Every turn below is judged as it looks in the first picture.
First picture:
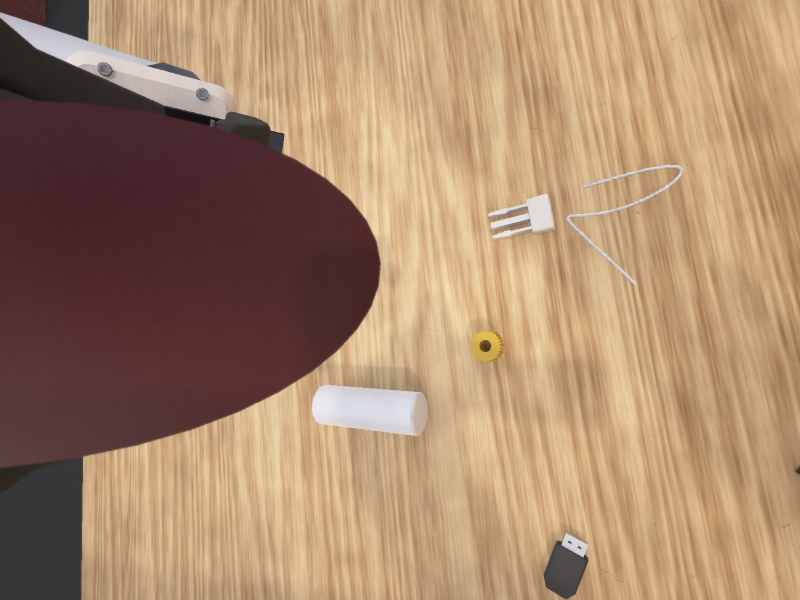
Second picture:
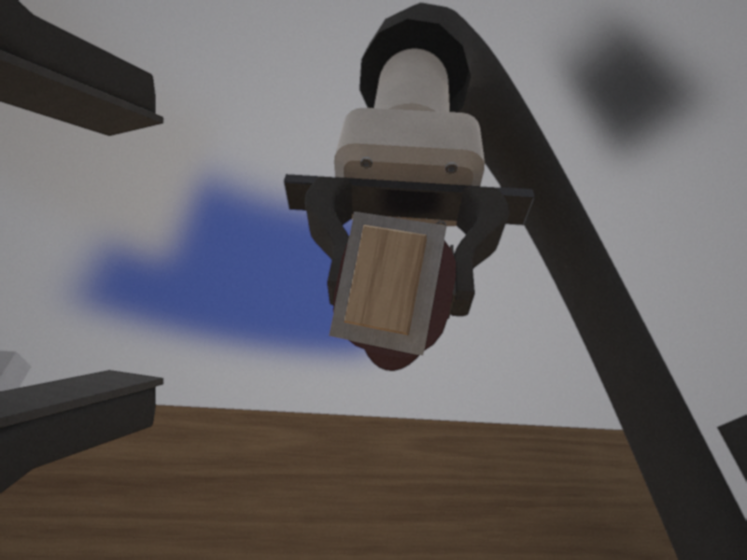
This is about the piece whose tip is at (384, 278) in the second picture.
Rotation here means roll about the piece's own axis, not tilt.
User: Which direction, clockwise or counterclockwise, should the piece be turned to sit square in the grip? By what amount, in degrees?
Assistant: 6.5° clockwise

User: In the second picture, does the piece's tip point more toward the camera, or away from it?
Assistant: Toward
